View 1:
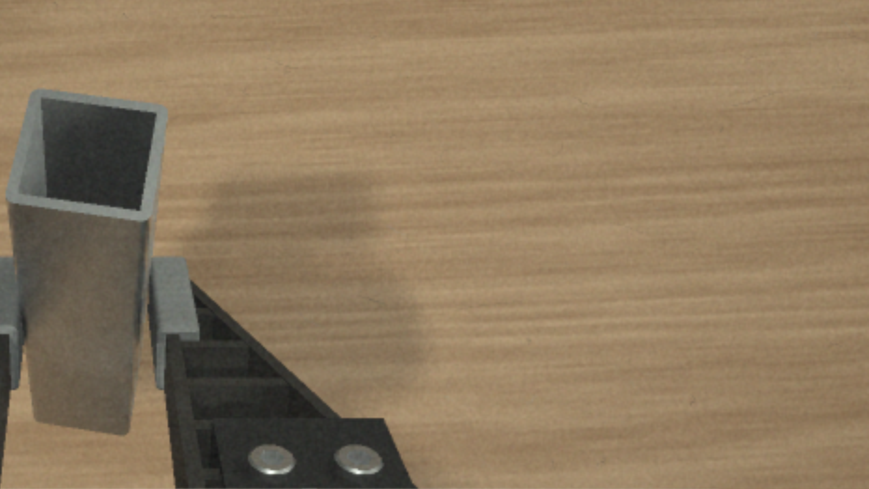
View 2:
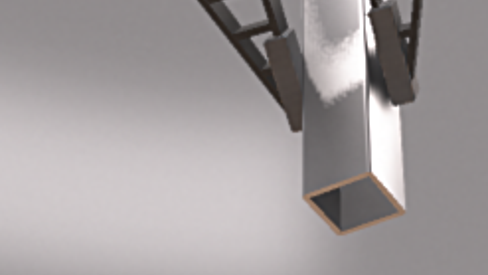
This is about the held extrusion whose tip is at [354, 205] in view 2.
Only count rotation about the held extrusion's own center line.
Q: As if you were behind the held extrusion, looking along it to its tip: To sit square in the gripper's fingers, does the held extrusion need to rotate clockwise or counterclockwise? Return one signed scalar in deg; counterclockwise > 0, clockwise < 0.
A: 9.6
